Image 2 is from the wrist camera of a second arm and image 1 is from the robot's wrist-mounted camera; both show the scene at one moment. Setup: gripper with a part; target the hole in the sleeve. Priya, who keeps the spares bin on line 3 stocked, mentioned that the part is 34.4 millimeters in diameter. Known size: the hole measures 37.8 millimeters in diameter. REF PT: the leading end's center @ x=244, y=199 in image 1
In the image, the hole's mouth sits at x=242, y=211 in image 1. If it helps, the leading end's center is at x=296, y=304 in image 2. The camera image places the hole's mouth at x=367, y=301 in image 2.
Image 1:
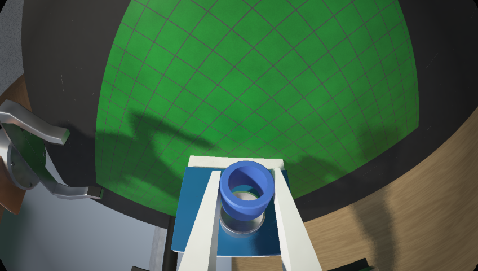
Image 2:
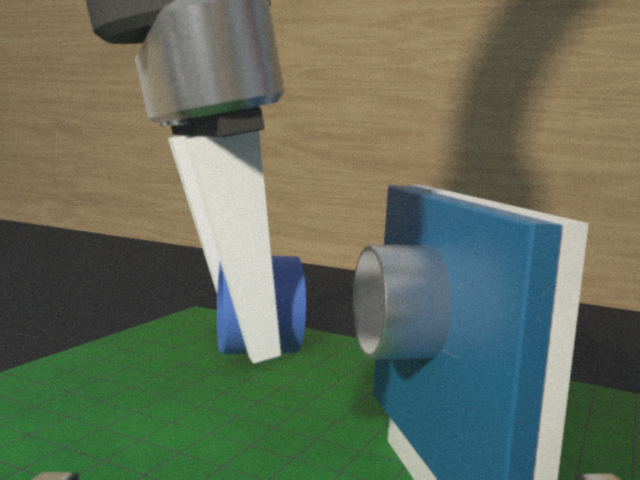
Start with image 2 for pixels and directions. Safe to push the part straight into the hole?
Yes. It's lined up and straight, so push it straight in.
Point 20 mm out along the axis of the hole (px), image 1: x=243, y=203
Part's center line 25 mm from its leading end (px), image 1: x=247, y=183
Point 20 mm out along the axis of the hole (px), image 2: x=314, y=301
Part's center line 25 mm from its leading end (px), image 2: x=225, y=304
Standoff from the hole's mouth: 26.6 mm
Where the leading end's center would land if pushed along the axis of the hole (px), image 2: x=367, y=304
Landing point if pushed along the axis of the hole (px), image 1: x=242, y=210
